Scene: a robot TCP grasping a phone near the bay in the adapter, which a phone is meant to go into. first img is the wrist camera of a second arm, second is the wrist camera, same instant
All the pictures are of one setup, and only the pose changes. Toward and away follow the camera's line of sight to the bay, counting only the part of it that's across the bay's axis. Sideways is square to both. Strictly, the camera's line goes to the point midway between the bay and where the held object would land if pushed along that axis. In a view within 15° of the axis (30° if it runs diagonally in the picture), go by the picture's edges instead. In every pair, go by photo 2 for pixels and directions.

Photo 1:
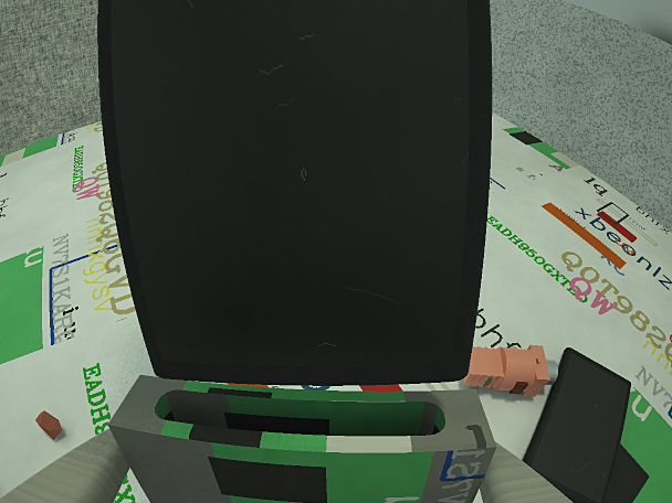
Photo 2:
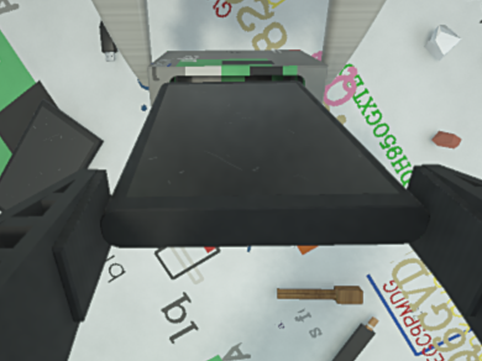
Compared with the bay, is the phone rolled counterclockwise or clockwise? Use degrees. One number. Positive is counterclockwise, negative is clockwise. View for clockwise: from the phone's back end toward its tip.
0
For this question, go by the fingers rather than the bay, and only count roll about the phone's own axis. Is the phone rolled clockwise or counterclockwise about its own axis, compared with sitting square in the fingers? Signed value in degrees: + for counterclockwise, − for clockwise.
0
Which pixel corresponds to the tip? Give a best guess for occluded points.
[231, 92]
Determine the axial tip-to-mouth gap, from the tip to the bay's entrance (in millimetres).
13 mm

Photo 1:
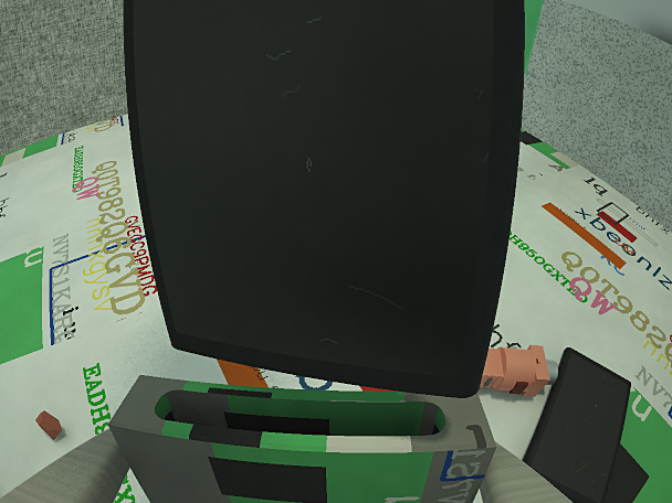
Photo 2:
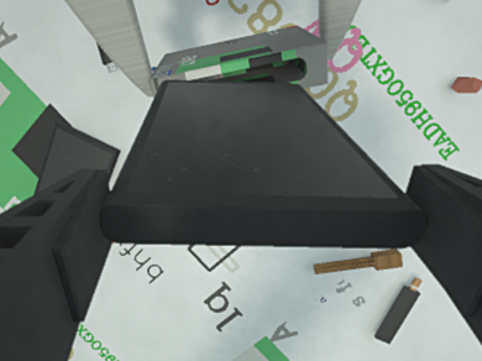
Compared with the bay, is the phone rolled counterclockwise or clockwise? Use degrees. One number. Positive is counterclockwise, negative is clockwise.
-13
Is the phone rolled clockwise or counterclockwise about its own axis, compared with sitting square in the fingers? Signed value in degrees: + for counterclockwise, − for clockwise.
-2
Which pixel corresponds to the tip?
[231, 92]
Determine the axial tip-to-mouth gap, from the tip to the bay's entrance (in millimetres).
15 mm

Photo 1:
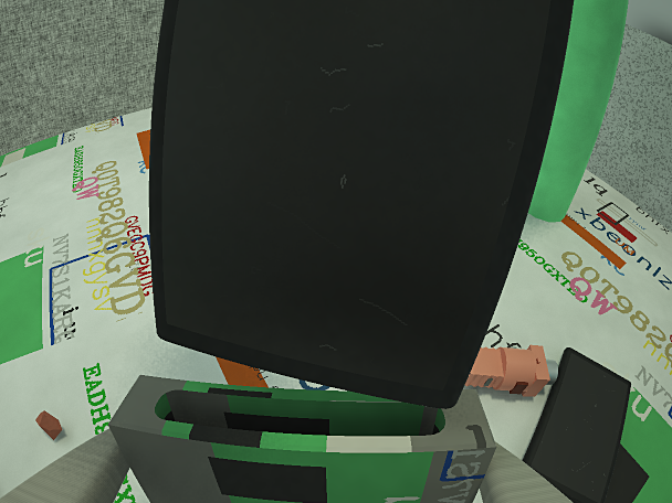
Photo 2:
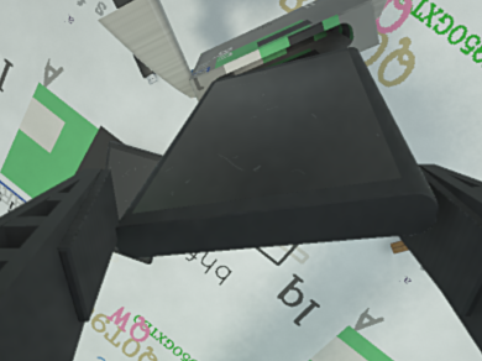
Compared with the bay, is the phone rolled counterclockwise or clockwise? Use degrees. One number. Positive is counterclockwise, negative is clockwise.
-8
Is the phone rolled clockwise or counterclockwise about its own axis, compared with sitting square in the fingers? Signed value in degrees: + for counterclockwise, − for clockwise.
16
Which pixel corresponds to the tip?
[280, 75]
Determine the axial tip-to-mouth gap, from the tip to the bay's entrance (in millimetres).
13 mm

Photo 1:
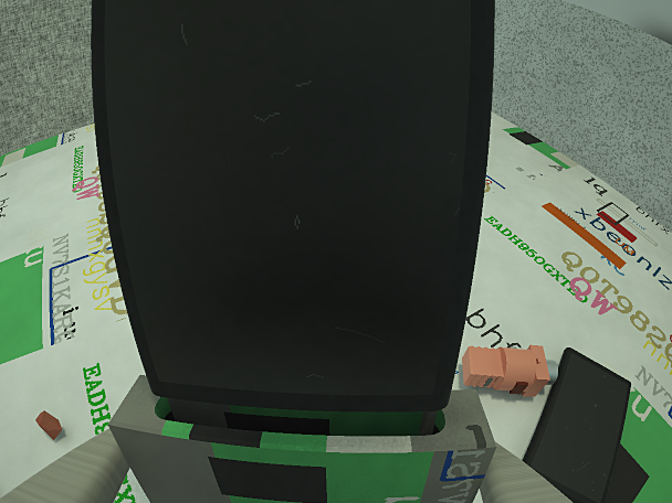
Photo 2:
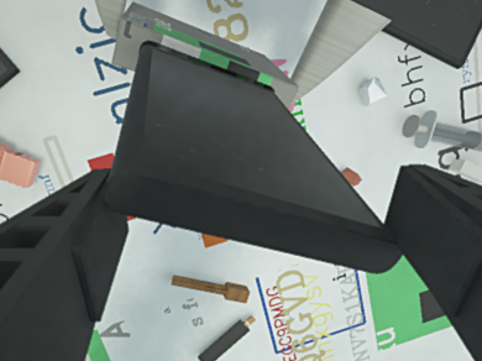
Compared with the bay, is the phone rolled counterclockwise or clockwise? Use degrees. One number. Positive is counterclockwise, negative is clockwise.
0
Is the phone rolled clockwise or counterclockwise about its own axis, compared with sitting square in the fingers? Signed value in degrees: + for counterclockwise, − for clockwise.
-21
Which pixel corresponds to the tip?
[210, 80]
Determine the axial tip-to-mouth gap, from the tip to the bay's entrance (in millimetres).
6 mm

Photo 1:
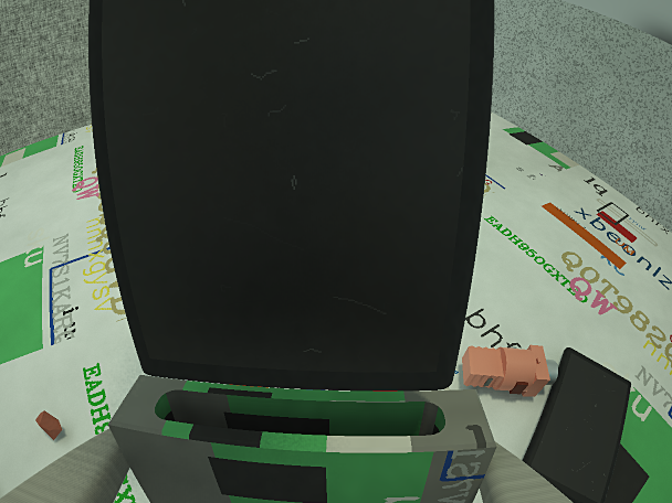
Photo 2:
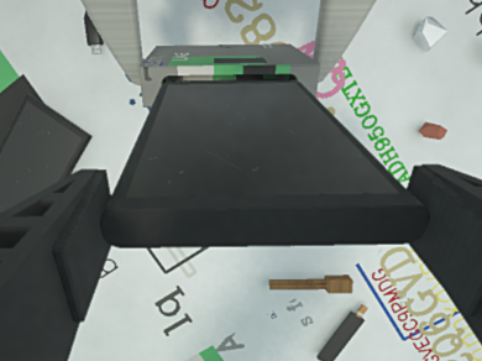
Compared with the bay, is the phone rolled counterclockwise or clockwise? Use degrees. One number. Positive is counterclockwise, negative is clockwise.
0
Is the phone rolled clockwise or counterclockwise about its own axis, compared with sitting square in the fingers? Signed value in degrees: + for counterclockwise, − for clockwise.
0
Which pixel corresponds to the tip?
[231, 92]
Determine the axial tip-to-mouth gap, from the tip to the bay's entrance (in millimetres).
12 mm
